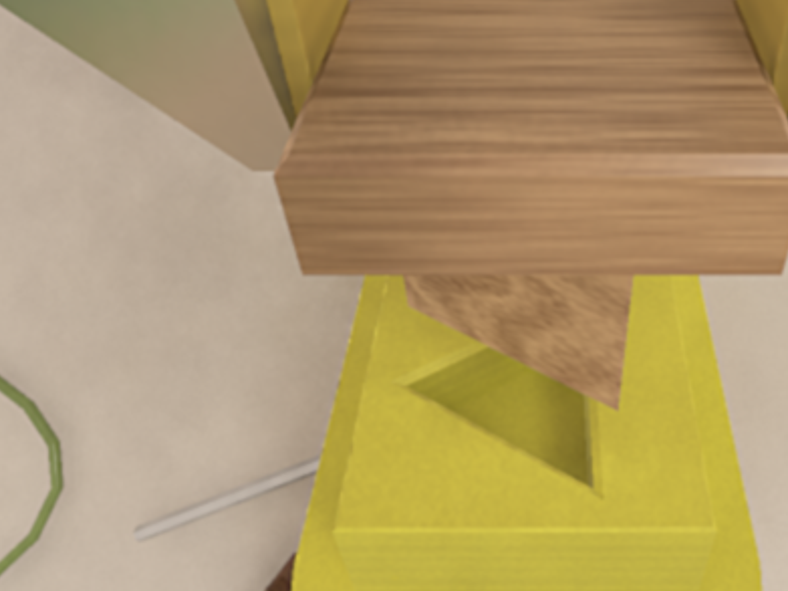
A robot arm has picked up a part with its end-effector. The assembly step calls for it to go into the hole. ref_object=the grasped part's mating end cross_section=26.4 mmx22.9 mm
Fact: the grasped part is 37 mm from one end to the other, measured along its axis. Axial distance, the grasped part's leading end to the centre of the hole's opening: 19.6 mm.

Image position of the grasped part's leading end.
(542, 309)
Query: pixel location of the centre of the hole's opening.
(527, 381)
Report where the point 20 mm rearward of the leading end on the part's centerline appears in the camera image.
(542, 178)
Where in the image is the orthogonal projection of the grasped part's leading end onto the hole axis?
(524, 284)
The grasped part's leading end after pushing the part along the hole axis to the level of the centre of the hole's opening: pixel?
(542, 405)
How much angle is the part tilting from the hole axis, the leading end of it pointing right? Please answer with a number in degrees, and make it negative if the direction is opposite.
0
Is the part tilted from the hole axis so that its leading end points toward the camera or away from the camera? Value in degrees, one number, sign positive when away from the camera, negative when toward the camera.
0
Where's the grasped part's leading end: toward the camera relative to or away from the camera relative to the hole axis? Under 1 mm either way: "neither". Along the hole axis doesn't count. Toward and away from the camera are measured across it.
toward
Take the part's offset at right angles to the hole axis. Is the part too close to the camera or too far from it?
Too close
